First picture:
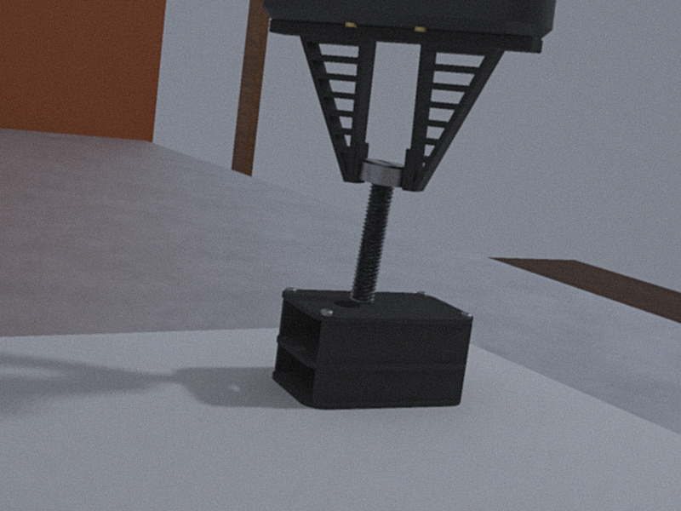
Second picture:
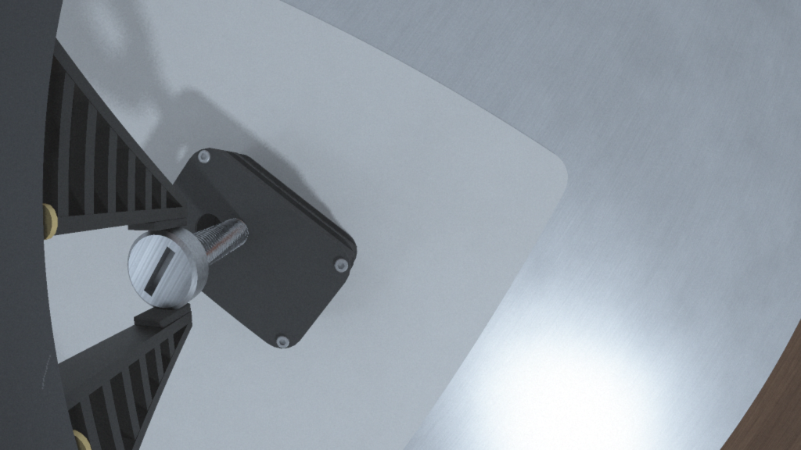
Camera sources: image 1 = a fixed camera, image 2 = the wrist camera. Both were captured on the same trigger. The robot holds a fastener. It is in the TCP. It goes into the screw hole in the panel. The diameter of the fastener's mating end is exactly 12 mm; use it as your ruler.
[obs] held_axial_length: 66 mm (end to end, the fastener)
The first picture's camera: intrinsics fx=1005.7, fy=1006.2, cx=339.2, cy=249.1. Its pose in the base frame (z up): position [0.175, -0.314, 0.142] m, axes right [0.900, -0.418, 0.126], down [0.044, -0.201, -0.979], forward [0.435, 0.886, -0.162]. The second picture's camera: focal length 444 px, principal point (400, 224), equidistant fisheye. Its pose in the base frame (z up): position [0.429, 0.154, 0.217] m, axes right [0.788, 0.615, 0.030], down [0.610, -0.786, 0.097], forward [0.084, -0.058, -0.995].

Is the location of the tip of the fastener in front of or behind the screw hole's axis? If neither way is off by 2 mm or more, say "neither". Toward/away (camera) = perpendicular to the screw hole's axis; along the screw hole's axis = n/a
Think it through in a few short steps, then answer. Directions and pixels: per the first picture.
The first picture: tip at (361, 300), screw hole at (347, 304)
The second picture: tip at (235, 232), screw hole at (208, 228)
Let g be the gap along the axis, d the offset away from the first picture's camera, and s the offset to the right in the first picture
s ≈ 6.4 mm
In the first picture it looks 2.7 mm out along the axis: 0.98 g + 0.21 d = 2.7
In the second picture it looks -10.6 mm out along the axis: 0.4 g - 0.9 d - 0.17 s = -10.6
Solving: g = 0.4 mm, d = 10.8 mm
So: Behind

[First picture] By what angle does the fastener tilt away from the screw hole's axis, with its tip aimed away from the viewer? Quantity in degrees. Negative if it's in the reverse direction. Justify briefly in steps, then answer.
If it were straight, the fastener would be seen about 78° from end-on
It's seen about 77° from end-on
Its tail end leans 78 - 77 = 1° toward the viewer, so its tip points away from the viewer
So: +1

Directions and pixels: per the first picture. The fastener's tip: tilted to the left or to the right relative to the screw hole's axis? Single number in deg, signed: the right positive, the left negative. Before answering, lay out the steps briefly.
Tip at (361, 300)
50 mm back along its center line: (380, 197)
If it were straight, that would be at (375, 196)
The difference has a component of 5.0 px to the right
At about 2.15 px/mm, that's 5.0 / 2.15 = 2.3 mm
Its tail end leans asin(2.3 / 50) = 3° that way, so its tip points to the left
So: -3

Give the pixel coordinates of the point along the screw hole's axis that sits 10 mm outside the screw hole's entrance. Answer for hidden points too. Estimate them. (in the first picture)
(350, 283)

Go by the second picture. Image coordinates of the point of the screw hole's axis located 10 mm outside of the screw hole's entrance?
(198, 231)

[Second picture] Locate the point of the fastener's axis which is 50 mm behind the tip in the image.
(183, 258)

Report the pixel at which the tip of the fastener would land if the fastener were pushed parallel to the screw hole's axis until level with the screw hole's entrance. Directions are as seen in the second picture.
(235, 232)

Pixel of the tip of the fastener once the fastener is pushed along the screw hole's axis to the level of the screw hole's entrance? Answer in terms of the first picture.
(361, 301)
